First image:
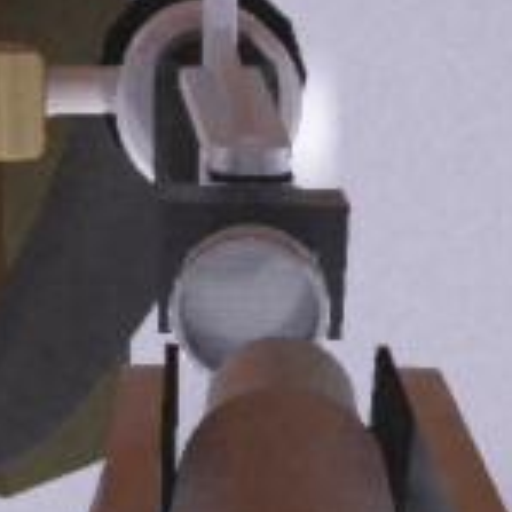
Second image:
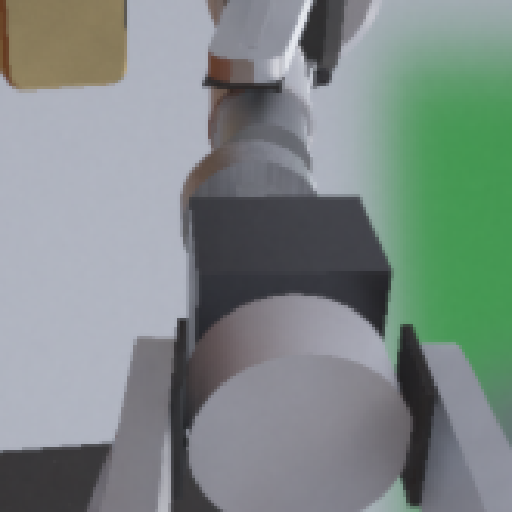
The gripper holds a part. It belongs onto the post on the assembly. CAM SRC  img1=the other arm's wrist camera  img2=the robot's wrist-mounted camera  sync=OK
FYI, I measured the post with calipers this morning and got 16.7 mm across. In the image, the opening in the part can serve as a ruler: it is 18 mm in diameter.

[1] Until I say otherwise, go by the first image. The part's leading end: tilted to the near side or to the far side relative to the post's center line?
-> near side

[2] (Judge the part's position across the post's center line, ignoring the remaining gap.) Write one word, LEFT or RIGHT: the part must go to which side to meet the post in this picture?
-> RIGHT

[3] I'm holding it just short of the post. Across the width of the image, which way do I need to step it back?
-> To the right.

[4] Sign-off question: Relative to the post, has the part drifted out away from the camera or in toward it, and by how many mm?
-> In toward the camera, 3.2 mm

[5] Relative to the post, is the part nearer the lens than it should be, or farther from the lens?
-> Nearer

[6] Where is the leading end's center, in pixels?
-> [249, 315]

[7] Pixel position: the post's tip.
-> [280, 406]

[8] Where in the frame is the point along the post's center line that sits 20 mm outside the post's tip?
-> [279, 345]

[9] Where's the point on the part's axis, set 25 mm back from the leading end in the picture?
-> [251, 275]

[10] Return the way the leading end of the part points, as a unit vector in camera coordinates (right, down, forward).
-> [-0.06, 0.29, -0.96]

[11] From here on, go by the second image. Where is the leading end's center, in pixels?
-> [248, 204]

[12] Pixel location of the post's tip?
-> [263, 170]

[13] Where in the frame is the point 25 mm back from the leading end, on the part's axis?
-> [265, 284]

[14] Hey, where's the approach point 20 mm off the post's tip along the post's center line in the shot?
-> [266, 221]

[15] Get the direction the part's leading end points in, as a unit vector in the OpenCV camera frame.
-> [-0.03, -0.54, 0.84]

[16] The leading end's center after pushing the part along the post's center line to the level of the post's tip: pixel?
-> [246, 148]

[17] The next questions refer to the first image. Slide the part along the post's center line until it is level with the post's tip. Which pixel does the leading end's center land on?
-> [244, 379]
